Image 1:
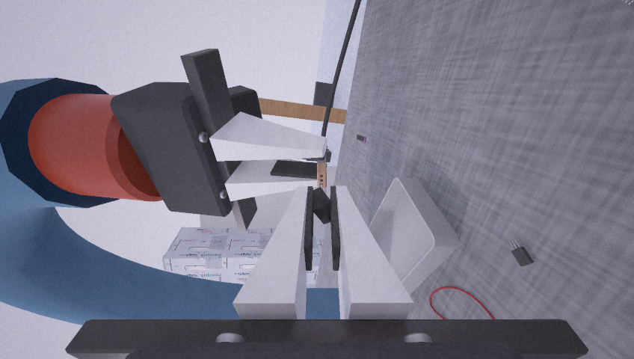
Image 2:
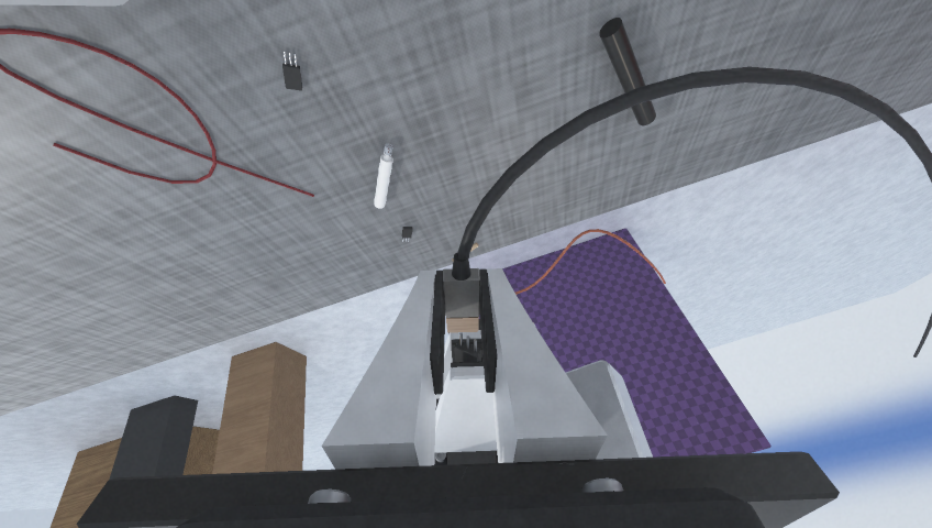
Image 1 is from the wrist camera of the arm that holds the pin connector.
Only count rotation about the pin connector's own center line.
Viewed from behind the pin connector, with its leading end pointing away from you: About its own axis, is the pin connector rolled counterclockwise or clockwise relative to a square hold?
counterclockwise
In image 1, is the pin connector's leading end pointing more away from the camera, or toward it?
away
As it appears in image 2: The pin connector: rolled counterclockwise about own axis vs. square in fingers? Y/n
no
